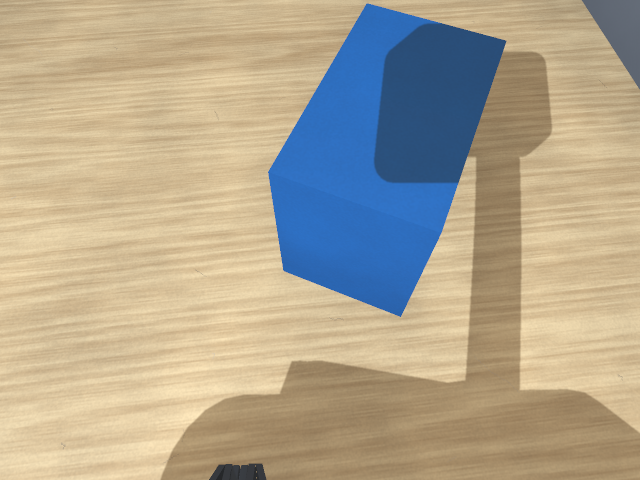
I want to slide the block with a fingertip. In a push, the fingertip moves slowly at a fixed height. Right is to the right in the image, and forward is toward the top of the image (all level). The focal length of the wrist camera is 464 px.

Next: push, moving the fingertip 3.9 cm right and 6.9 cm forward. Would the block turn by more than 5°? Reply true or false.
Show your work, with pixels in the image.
The push goes from (241, 477) to (391, 217).
In the image, it goes mostly up.
The center of mass is at (384, 166). Projected to the push's height, it's at (386, 155).
The push's line passes right of the center of mass.
Pushing up, right of the center of mass, turns it counterclockwise.
Answer: true

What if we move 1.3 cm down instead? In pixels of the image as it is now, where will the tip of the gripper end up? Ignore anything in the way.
(249, 478)

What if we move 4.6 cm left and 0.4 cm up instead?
(30, 476)
